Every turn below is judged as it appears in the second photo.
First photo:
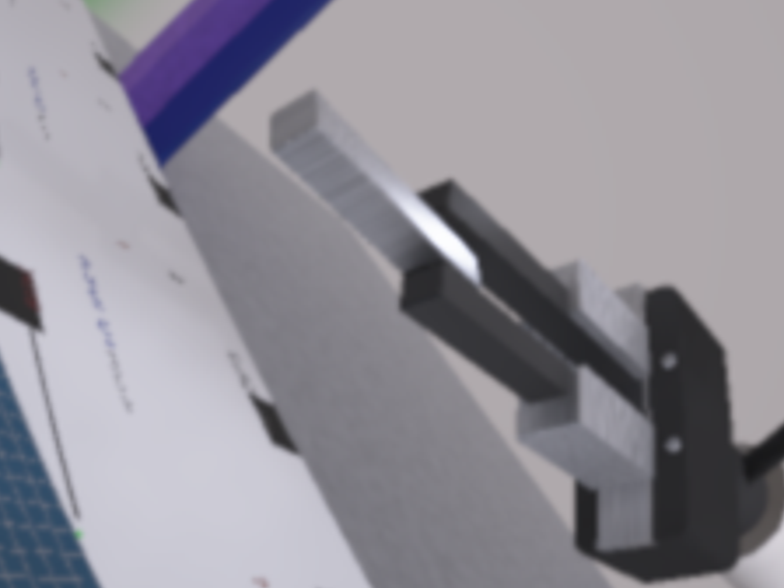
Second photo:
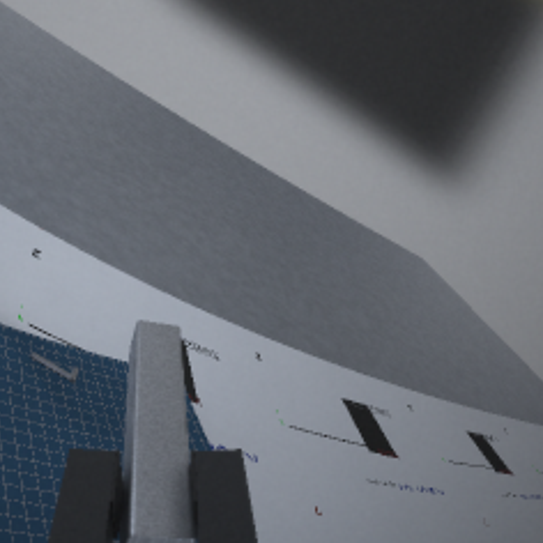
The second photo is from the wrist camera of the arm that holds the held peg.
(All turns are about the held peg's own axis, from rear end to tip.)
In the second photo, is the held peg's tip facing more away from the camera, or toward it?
Away
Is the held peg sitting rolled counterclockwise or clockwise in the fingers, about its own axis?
Clockwise
